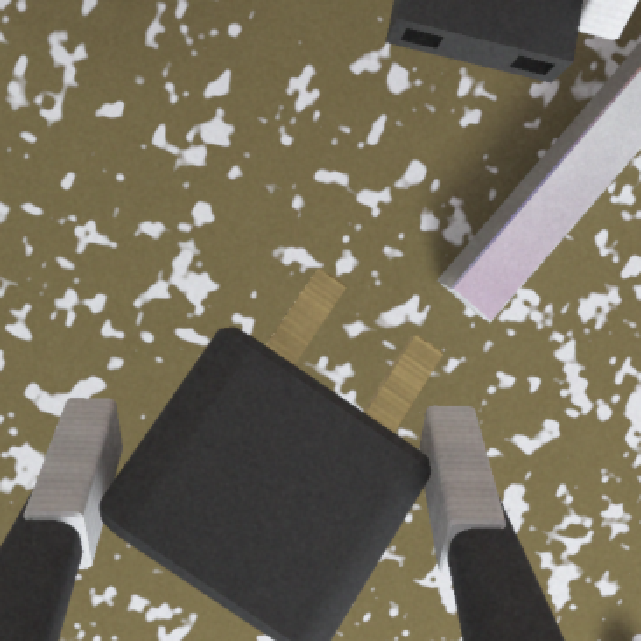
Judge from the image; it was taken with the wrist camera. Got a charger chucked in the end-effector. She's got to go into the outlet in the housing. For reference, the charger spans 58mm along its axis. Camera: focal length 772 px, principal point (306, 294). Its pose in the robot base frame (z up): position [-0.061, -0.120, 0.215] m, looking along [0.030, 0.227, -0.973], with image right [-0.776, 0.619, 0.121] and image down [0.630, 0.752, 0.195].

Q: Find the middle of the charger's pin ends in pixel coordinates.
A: (379, 310)
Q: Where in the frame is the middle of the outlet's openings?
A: (477, 52)
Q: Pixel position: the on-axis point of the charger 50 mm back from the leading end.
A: (229, 541)
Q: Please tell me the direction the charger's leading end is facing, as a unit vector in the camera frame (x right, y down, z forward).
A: [0.55, -0.81, 0.18]
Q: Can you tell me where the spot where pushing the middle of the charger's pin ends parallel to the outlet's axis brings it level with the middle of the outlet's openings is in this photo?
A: (426, 58)
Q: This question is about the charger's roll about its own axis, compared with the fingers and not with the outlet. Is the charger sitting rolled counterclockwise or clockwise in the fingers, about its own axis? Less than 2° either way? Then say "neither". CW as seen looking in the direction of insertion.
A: Clockwise
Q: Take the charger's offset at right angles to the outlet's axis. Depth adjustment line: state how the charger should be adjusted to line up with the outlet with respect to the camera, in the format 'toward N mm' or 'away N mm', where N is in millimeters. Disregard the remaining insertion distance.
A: toward 5 mm
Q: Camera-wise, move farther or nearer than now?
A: Nearer
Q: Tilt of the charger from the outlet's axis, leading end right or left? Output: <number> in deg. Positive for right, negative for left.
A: 22
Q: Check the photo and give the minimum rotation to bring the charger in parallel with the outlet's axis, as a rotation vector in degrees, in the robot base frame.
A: [-5, -5, 21]
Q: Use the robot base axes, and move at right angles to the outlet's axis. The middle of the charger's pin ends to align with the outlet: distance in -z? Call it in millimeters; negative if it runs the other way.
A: -8
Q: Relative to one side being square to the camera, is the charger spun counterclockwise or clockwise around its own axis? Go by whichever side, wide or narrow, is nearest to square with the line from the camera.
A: Clockwise
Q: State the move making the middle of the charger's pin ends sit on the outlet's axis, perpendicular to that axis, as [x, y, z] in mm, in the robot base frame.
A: [-6.5, 4.4, 7.6]
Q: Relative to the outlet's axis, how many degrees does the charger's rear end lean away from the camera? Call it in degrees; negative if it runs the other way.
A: -6
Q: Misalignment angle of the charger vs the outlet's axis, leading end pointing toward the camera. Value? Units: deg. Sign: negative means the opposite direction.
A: -6
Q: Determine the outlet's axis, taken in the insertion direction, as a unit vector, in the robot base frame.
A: [-0.76, -0.57, -0.31]
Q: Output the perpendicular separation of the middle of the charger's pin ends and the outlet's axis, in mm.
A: 11 mm
